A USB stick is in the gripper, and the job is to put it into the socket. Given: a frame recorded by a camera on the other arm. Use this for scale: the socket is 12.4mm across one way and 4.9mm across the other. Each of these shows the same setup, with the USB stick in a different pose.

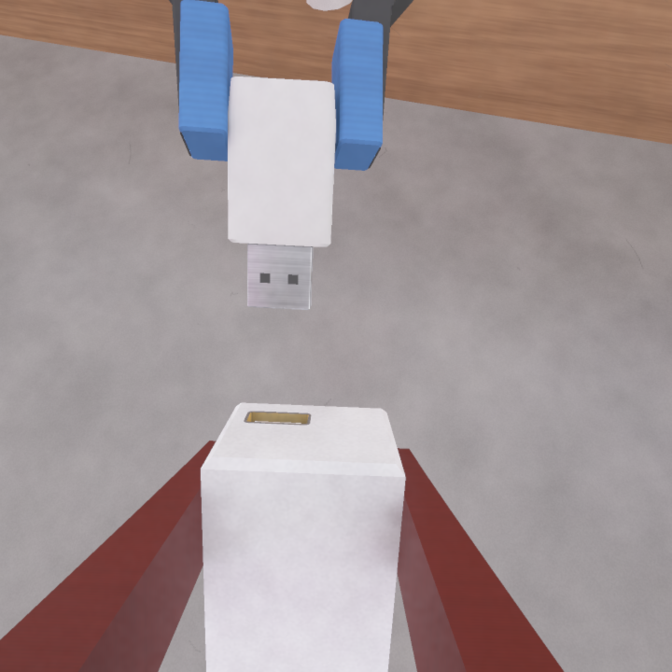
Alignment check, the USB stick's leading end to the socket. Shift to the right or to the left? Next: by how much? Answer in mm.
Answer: 0 mm
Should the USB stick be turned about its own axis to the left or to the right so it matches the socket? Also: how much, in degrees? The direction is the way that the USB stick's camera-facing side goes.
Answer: 0.0°
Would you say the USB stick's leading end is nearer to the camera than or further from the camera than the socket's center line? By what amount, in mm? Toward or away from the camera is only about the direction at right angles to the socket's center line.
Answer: 0 mm
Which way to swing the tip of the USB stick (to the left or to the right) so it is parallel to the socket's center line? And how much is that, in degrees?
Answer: Right, 0.2°
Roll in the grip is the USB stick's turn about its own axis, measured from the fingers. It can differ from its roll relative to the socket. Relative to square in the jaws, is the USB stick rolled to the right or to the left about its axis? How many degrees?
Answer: Left, 8.0°

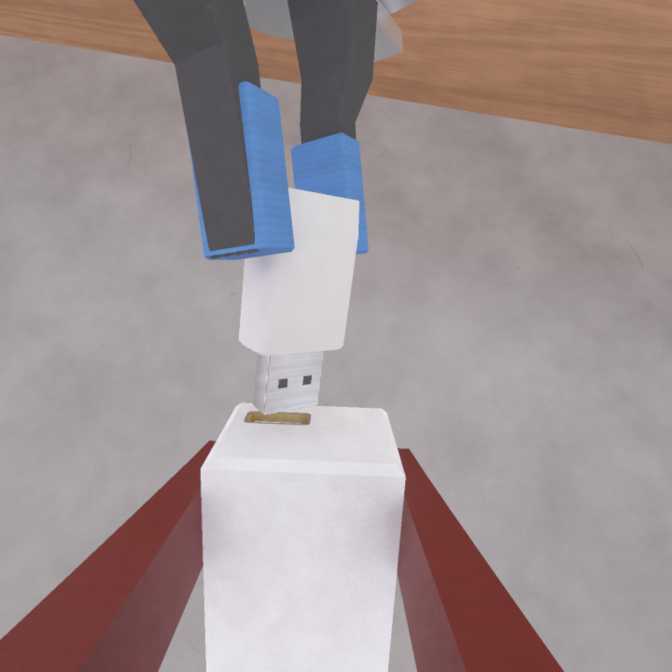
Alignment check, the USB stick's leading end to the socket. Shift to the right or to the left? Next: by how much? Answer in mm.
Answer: Left, 1 mm
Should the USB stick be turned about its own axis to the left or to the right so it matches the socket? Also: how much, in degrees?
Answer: Left, 37.4°
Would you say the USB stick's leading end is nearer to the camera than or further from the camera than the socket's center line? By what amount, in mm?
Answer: Nearer, 7 mm
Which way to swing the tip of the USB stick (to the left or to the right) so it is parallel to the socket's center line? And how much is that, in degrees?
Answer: Right, 4.6°
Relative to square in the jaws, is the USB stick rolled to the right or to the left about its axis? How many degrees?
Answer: Left, 23.9°

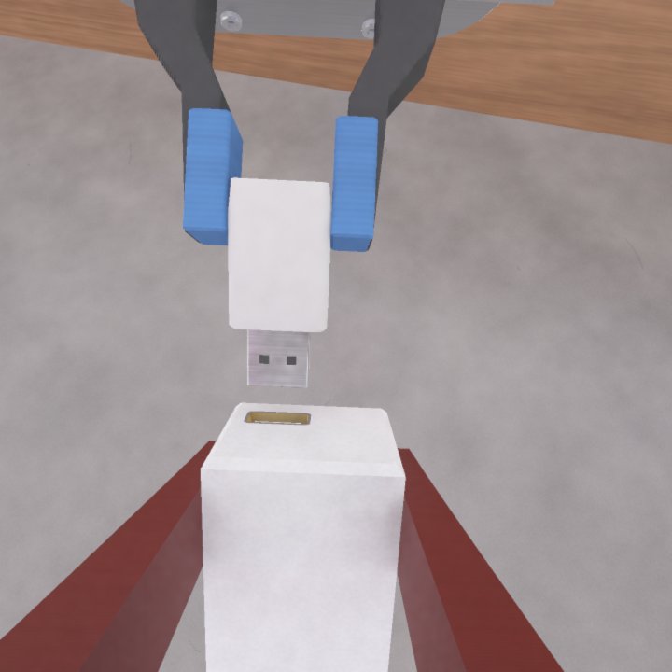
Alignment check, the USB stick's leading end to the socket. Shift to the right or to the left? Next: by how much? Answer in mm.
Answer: 0 mm
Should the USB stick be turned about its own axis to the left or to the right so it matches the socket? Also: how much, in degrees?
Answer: 0.0°
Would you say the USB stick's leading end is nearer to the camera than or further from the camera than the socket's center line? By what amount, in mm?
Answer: 0 mm
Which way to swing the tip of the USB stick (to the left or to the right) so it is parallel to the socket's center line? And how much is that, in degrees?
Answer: 0.0°
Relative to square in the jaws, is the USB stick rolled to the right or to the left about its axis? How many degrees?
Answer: 0.0°

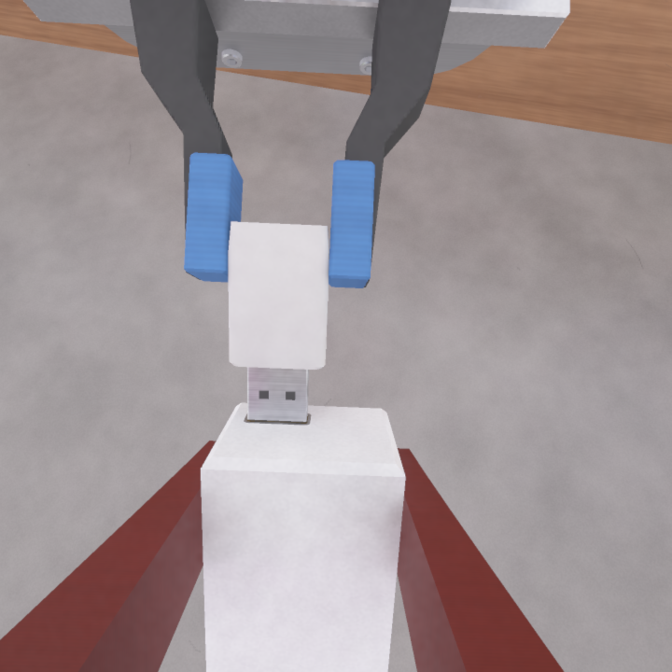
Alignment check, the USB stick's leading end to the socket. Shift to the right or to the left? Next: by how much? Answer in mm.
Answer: 0 mm
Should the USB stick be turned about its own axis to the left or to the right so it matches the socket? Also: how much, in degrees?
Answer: 0.0°
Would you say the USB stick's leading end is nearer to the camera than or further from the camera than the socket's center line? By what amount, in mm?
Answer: 0 mm
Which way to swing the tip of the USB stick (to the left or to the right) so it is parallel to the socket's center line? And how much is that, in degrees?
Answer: Left, 0.1°
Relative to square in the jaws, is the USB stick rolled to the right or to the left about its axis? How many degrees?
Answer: 0.0°

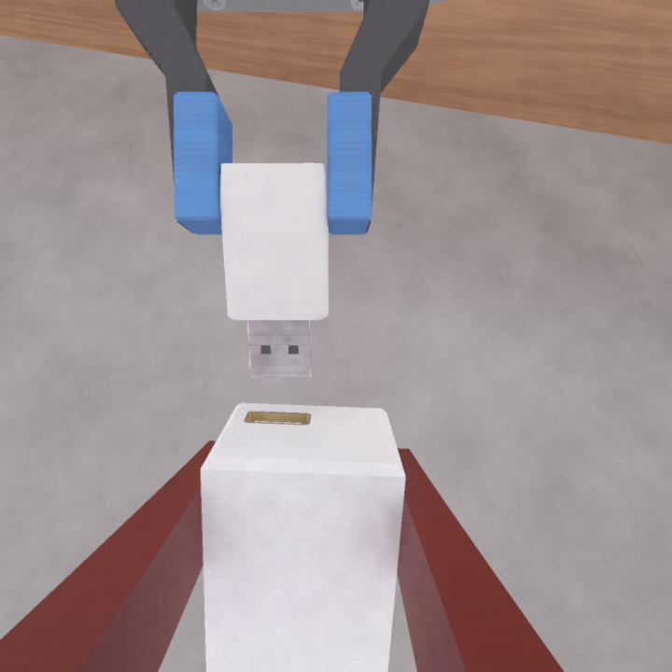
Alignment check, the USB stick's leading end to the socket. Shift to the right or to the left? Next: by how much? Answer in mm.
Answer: Left, 1 mm
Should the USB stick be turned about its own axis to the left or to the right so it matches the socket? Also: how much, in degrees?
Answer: 0.0°
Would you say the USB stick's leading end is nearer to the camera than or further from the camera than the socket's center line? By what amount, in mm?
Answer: Nearer, 1 mm
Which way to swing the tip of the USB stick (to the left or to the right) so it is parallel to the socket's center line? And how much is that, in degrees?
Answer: Left, 2.9°
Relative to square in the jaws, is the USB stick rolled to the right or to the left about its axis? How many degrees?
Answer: 0.0°
